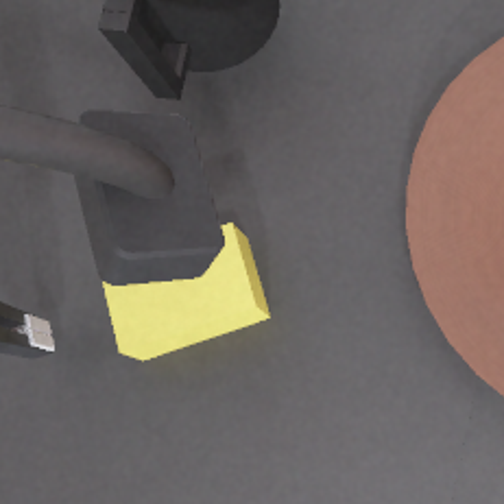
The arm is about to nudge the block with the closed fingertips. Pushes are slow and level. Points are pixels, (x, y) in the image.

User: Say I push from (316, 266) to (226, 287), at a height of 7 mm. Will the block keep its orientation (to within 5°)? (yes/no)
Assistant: yes
